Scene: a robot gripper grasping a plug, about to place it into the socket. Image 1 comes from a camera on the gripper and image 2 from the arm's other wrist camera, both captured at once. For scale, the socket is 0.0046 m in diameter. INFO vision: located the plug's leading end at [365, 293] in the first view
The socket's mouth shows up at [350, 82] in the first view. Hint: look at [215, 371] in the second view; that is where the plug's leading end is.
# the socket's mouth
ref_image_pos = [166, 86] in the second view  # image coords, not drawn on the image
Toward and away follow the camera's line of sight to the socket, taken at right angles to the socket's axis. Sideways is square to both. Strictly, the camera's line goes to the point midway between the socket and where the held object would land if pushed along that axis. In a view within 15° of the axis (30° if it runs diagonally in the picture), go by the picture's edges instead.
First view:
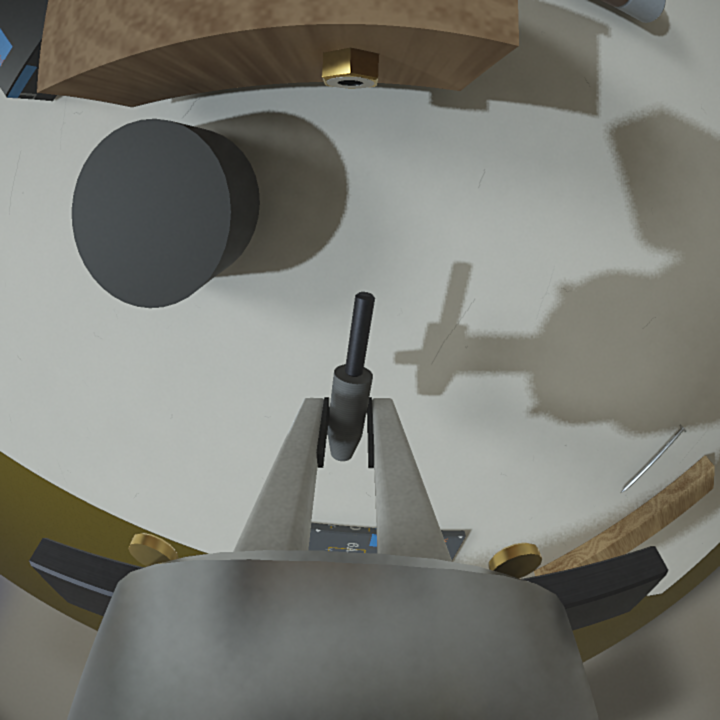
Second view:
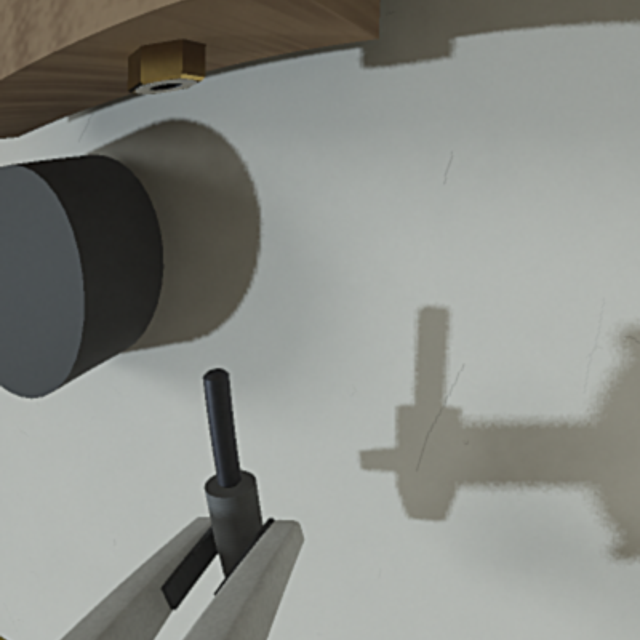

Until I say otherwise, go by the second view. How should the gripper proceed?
Swing the plug's rear end 5° right and 4° toward the camera, pivoting on its tip. Move the plug 3.3 mm left and 2.5 mm away from the camera. Then push it straight in.
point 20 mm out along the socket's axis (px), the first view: [346, 187]
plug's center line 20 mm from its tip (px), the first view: [352, 381]
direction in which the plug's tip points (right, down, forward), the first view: [0.14, -0.88, -0.46]
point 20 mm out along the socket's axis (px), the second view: [172, 230]
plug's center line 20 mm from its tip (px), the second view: [232, 494]
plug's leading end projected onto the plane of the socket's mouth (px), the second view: [190, 79]
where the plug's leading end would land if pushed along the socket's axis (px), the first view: [373, 83]

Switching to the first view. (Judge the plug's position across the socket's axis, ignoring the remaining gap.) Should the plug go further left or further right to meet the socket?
left

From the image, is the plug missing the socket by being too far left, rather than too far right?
No
